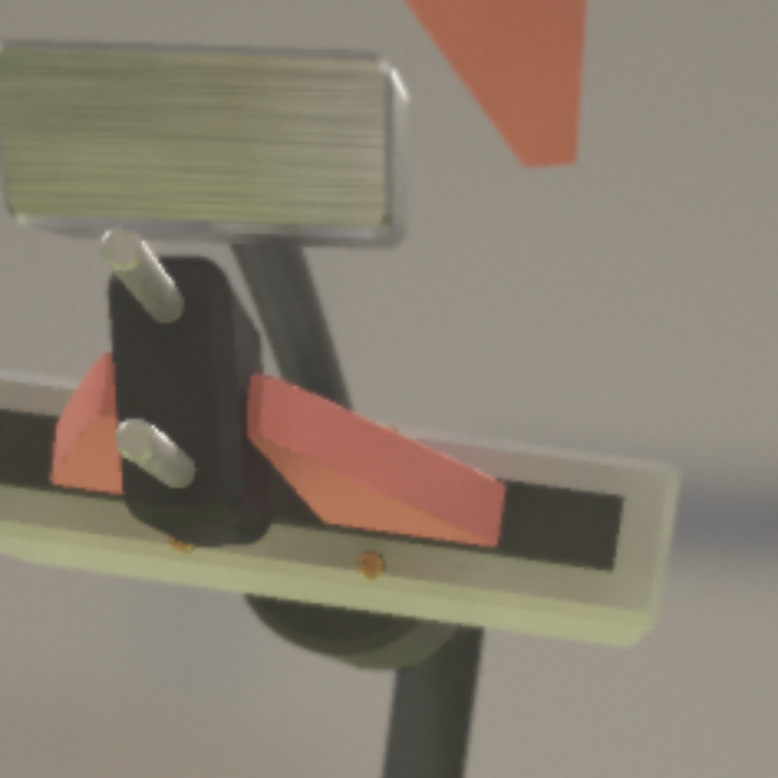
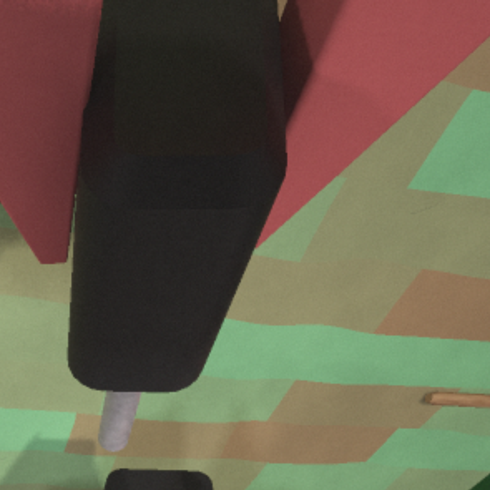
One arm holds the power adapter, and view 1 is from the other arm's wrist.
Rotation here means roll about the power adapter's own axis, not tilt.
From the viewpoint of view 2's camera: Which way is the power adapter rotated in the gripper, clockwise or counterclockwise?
clockwise

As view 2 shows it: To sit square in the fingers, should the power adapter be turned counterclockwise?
yes

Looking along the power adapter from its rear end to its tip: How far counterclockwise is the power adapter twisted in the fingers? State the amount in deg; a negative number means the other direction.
-10
